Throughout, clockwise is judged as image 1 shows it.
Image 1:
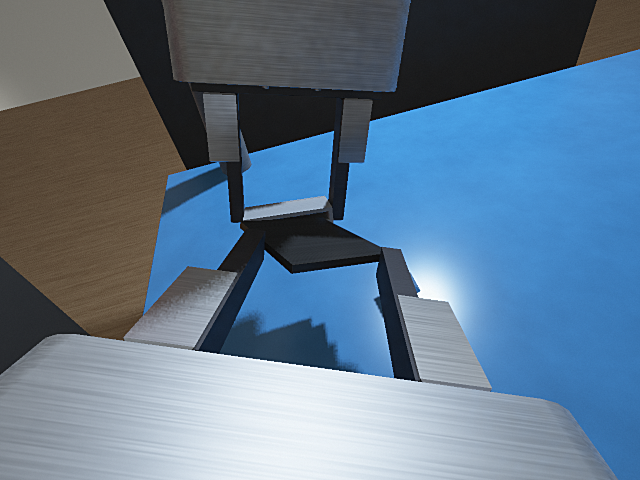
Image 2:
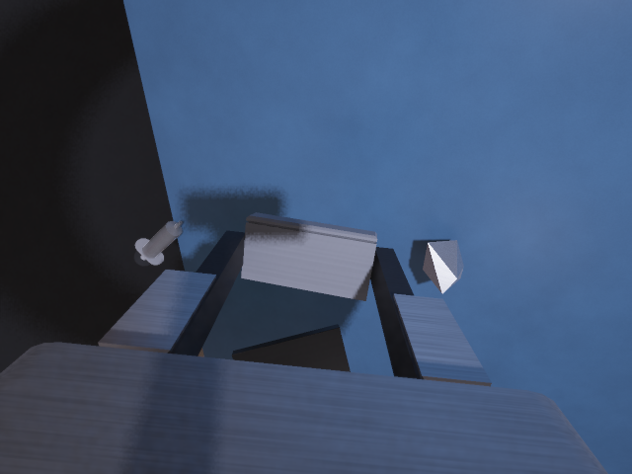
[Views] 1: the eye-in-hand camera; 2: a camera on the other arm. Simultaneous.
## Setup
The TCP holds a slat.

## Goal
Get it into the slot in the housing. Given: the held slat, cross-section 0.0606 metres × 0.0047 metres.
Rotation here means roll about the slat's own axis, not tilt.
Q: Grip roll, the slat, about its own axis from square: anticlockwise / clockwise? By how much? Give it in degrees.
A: 2.1 degrees anticlockwise
